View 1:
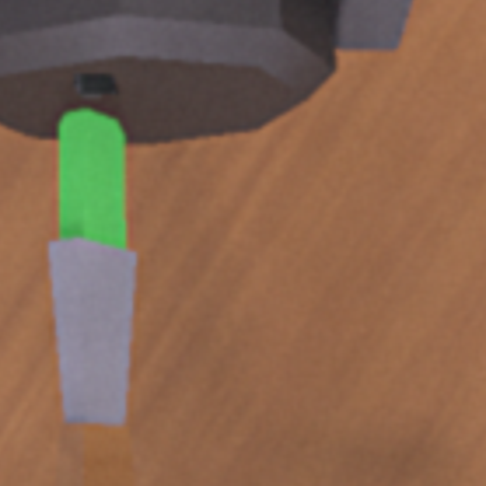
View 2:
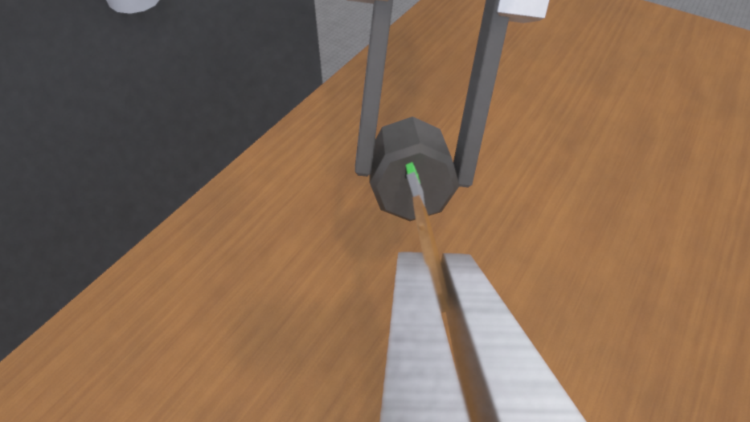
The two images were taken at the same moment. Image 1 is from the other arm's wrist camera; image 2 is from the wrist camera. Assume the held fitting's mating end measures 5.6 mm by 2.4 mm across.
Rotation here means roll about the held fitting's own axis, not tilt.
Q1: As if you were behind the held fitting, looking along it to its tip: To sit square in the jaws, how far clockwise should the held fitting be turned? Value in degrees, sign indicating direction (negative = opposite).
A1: 27.6
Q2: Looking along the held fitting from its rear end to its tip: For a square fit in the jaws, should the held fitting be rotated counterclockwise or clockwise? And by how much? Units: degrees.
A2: 27.6° clockwise
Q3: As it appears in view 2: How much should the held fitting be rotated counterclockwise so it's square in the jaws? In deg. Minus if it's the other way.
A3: -27.6
